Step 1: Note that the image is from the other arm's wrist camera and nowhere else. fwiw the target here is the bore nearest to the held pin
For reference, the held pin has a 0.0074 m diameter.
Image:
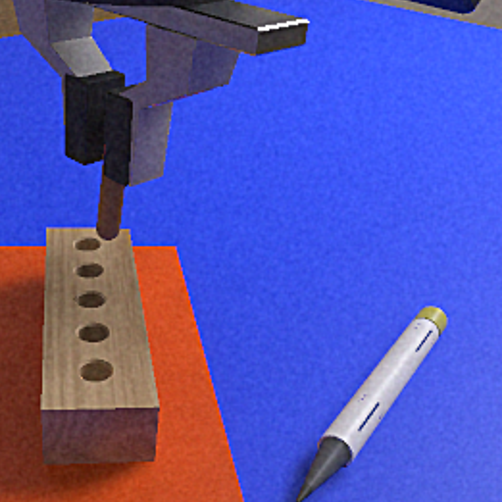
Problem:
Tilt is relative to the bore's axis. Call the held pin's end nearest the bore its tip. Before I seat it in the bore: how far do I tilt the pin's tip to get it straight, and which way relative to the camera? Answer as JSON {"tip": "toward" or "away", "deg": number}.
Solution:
{"tip": "away", "deg": 9}
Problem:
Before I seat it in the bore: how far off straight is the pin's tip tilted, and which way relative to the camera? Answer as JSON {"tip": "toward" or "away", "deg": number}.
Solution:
{"tip": "toward", "deg": 9}
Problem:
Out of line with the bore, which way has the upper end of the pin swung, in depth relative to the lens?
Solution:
Away from the lens
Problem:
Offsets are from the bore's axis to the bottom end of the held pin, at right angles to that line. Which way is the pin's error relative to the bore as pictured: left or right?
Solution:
Right
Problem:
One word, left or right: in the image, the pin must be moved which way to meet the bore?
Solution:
left
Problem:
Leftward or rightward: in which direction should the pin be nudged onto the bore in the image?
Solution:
Leftward
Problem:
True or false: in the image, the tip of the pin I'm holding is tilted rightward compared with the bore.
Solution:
False
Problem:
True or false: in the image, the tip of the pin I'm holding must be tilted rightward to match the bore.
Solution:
True
